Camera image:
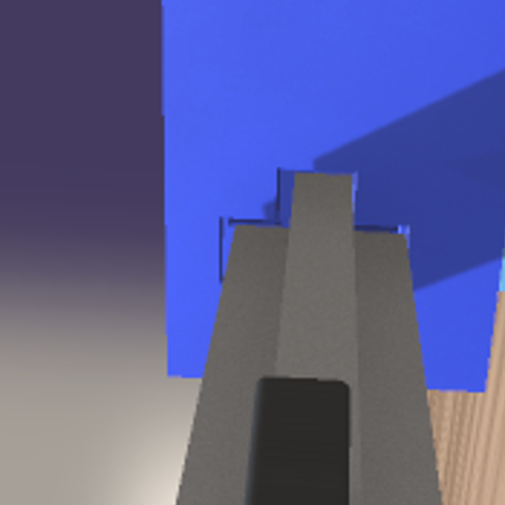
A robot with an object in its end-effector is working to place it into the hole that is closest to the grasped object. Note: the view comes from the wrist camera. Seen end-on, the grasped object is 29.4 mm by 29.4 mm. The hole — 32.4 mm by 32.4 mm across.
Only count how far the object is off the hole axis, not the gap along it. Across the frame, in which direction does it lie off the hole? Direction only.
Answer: right

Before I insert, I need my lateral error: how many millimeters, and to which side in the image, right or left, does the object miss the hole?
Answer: 1 mm, right

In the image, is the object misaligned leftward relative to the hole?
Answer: No

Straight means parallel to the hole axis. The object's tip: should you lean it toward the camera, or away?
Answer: toward

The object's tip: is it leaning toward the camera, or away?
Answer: away

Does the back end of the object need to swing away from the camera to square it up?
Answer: Yes

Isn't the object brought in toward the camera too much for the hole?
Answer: Yes

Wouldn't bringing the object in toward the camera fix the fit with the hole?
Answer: No
